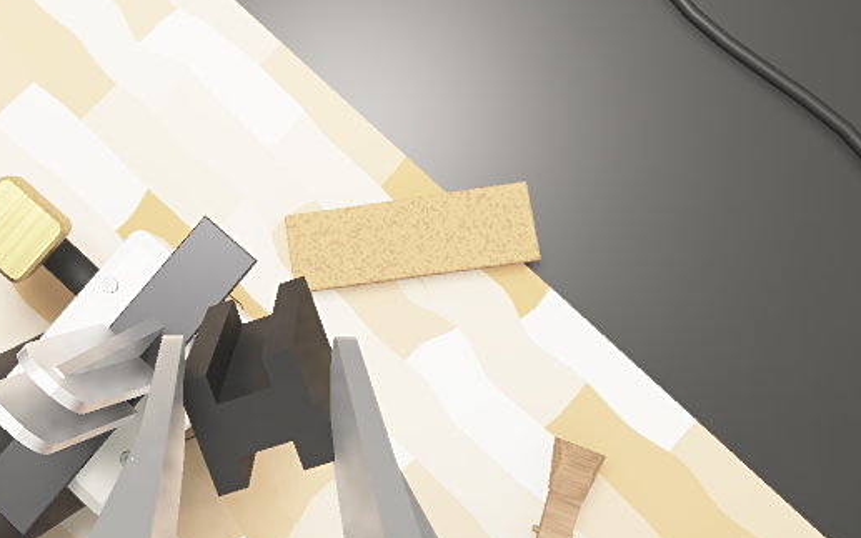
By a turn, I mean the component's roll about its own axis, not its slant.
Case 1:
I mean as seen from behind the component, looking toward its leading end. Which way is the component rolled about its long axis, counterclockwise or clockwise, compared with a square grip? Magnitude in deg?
20.9° counterclockwise

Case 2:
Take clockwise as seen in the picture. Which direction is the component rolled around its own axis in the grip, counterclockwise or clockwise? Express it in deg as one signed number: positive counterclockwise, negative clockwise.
20.9

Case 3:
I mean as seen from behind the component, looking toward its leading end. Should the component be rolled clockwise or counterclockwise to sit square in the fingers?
Clockwise
